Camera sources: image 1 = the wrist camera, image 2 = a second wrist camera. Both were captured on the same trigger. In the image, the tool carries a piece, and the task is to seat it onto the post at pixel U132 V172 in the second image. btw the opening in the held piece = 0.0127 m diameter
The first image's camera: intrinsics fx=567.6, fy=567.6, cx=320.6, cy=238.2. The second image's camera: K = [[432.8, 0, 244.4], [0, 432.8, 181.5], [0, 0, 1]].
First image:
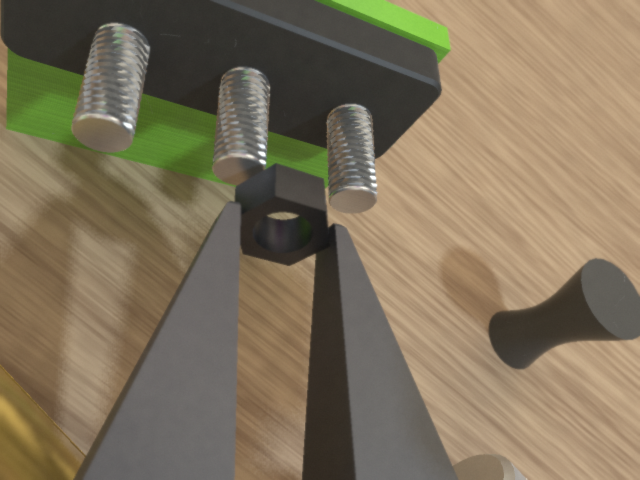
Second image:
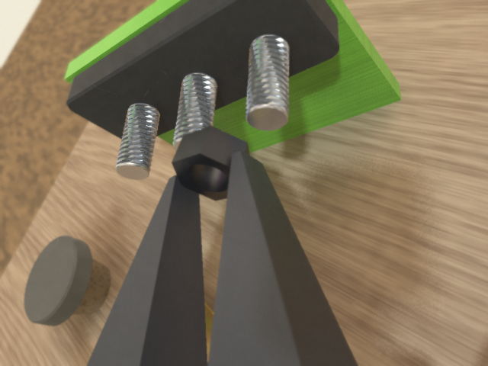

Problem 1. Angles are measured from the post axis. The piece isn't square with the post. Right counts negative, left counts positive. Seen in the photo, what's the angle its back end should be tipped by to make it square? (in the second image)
-12°
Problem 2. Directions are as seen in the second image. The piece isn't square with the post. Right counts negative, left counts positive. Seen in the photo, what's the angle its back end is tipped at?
12°
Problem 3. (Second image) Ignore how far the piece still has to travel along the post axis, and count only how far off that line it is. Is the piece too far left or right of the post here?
right
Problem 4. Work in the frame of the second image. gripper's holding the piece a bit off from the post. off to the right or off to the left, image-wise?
to the right
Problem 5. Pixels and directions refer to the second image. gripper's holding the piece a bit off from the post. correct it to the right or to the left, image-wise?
to the left
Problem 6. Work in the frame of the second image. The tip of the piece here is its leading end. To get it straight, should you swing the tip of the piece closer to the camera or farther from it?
closer
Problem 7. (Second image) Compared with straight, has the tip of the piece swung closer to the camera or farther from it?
farther
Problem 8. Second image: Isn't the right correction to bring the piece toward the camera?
No
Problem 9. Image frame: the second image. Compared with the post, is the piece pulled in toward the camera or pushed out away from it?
Pulled in
